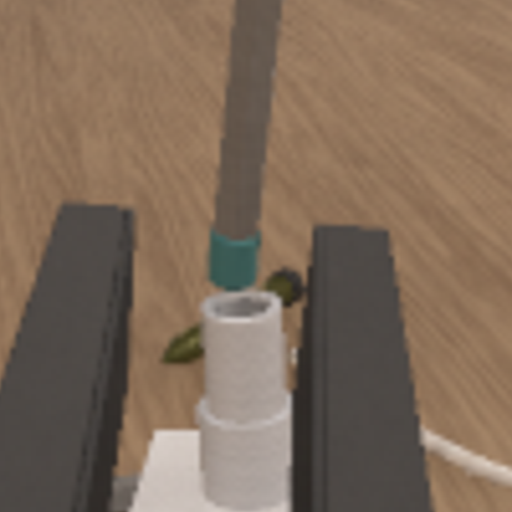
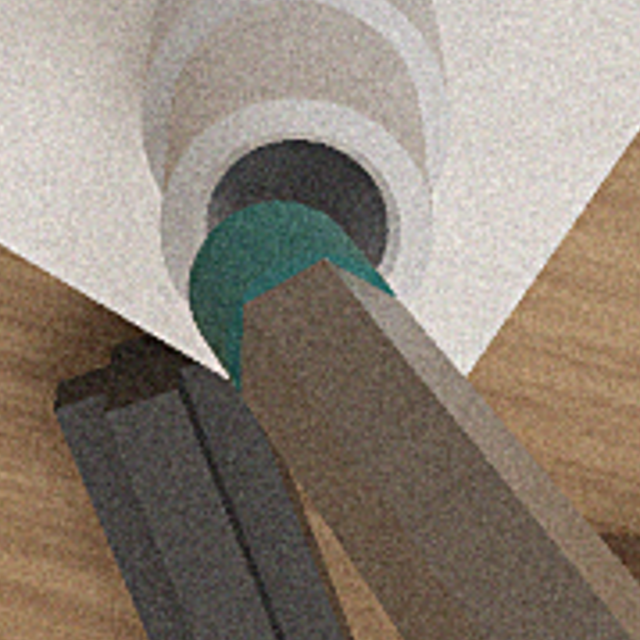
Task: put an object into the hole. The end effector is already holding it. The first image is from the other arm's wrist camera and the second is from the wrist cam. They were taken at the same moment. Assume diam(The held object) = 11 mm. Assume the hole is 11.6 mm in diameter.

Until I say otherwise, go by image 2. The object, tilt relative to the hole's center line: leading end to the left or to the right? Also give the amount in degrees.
13° left

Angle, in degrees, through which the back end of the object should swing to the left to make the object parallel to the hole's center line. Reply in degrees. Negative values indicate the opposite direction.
13

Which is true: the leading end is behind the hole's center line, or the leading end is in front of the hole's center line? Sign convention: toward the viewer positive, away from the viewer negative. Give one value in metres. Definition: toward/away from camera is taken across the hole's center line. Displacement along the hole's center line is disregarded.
-0.0014

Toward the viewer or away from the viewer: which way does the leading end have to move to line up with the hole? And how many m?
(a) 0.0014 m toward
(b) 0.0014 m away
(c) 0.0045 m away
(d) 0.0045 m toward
a

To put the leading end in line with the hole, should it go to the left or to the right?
Right

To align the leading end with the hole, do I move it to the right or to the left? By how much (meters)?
0.0016 m right

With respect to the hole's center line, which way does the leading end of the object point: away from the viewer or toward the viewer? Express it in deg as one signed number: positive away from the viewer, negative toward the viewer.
2

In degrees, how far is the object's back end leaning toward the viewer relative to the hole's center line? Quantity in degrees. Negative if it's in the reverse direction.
2
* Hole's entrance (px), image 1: (241, 305)
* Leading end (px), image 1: (231, 280)
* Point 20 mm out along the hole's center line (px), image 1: (237, 216)
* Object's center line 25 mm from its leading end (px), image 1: (241, 177)
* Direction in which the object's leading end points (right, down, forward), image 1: [-0.09, 0.94, 0.34]
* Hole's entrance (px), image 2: (297, 231)
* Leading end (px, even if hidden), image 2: (271, 281)
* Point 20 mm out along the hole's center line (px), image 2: (298, 342)
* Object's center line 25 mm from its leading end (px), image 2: (371, 415)
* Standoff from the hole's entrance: 0.0055 m
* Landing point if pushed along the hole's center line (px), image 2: (271, 252)
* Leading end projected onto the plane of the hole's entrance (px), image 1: (232, 304)

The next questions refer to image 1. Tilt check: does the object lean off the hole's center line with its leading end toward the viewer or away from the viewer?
Away
